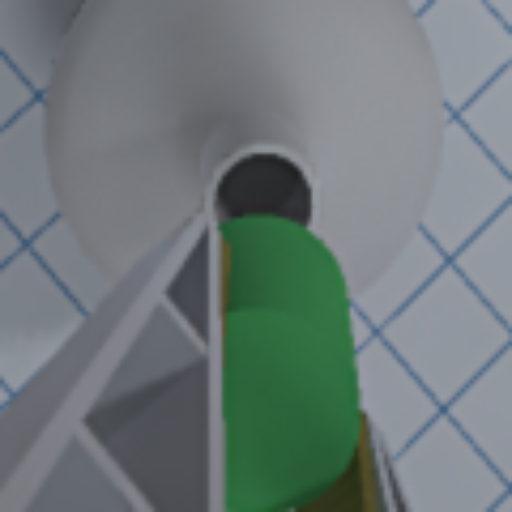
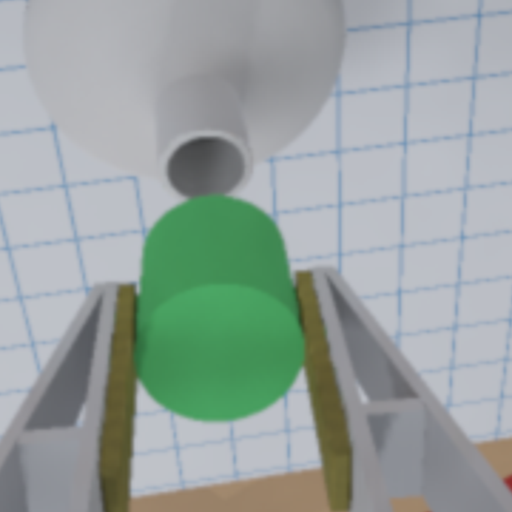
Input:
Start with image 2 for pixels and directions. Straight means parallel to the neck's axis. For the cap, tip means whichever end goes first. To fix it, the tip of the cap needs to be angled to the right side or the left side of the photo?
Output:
It needs to be angled to the left side.
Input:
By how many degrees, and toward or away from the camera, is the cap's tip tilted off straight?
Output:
8 degrees, away from the camera.
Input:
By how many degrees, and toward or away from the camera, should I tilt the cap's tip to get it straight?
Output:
8 degrees, toward the camera.
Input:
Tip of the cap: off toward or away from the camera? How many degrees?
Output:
Away, 8°
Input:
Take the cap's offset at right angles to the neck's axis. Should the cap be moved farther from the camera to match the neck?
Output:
Yes
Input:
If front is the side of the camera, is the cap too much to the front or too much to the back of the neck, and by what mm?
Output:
Too much to the front, 3 mm.
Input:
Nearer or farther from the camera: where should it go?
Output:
farther
